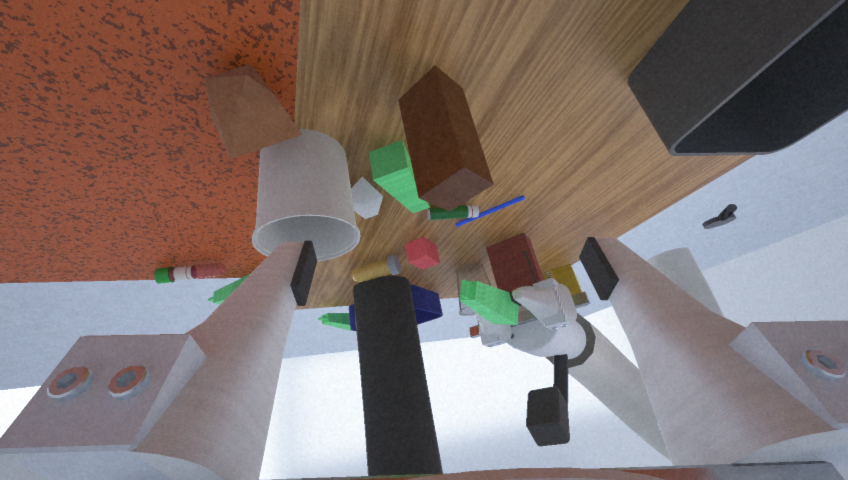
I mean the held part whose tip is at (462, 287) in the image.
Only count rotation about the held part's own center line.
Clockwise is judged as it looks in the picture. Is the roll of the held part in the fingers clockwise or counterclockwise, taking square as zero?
clockwise
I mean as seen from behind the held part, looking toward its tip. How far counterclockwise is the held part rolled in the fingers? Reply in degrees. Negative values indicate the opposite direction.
18
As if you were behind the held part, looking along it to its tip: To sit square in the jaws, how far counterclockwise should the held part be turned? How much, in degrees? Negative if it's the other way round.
-18
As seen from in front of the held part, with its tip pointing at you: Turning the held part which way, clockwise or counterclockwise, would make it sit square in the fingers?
counterclockwise
